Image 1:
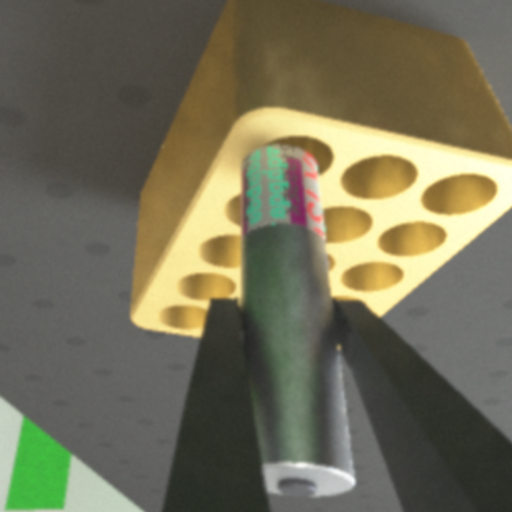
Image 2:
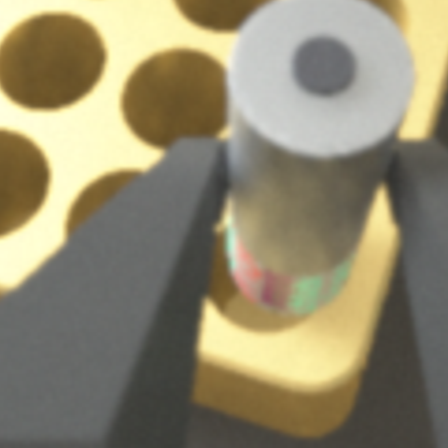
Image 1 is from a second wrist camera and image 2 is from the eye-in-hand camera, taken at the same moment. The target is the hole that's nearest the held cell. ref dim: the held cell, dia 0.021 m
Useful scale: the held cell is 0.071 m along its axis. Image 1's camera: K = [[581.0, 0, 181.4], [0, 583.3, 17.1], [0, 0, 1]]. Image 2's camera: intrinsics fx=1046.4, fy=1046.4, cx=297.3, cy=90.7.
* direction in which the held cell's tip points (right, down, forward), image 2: [-0.06, 0.44, 0.90]
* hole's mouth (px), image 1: (294, 160)
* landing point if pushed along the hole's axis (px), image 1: (277, 165)
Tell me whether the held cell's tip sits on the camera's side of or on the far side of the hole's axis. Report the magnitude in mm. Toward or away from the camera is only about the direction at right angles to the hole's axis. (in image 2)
2.2 mm to the far side
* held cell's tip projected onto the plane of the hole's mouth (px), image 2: (291, 256)
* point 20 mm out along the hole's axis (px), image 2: (262, 233)
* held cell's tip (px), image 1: (278, 167)
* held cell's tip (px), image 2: (291, 255)
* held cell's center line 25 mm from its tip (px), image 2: (299, 205)
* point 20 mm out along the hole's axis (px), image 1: (304, 226)
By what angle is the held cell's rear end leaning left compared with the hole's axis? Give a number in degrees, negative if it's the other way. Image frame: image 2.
-3
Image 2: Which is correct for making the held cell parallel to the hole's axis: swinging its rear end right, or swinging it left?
left
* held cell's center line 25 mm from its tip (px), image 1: (283, 253)
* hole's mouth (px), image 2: (266, 270)
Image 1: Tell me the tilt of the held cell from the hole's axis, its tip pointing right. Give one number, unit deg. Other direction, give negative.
3
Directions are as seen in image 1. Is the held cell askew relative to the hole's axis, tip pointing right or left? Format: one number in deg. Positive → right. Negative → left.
3
